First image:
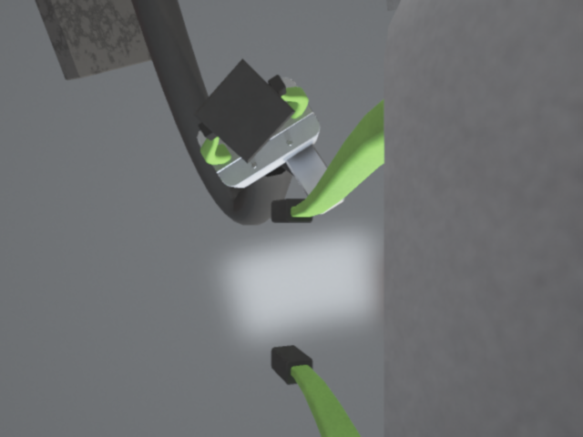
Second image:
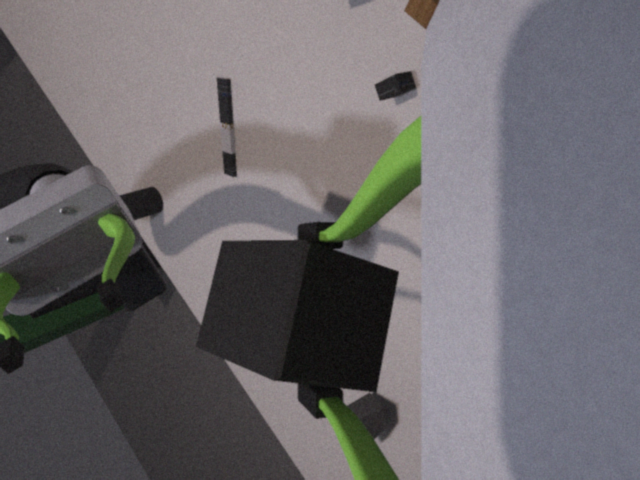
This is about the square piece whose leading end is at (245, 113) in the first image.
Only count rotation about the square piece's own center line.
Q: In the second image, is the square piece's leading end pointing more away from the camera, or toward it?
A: Away
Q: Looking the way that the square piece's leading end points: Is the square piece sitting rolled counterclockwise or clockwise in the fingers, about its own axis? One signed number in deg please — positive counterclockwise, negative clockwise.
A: -15
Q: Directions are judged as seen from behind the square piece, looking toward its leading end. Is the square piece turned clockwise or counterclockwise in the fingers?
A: Clockwise
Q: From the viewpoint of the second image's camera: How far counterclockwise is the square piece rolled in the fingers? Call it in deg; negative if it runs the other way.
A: -15
